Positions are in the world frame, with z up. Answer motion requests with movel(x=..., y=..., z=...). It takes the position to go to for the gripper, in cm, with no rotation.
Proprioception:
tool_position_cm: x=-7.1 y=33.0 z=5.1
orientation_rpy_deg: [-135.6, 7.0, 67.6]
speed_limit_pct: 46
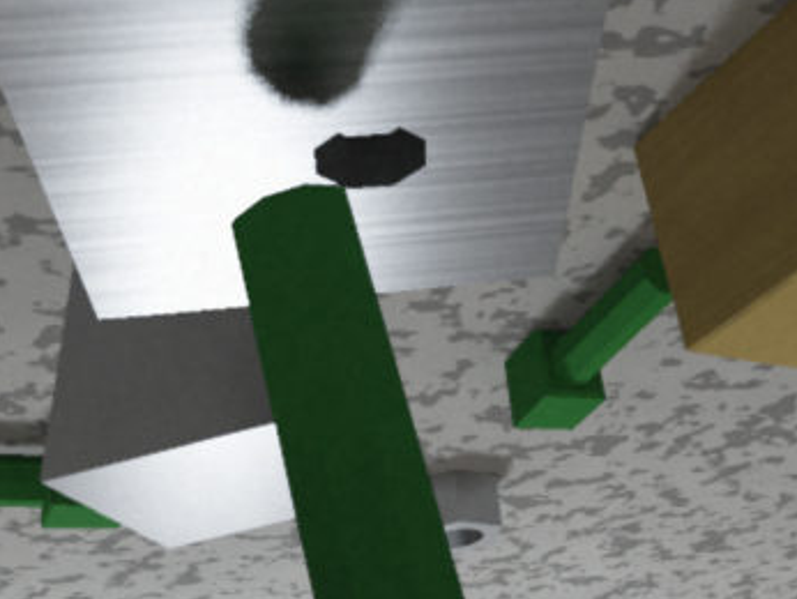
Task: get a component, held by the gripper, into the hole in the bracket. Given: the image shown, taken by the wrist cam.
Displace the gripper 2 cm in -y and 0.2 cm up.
movel(x=-7.1, y=31.0, z=5.3)
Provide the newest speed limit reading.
46%
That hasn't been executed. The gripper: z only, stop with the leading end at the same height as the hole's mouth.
movel(x=-7.1, y=33.0, z=4.5)
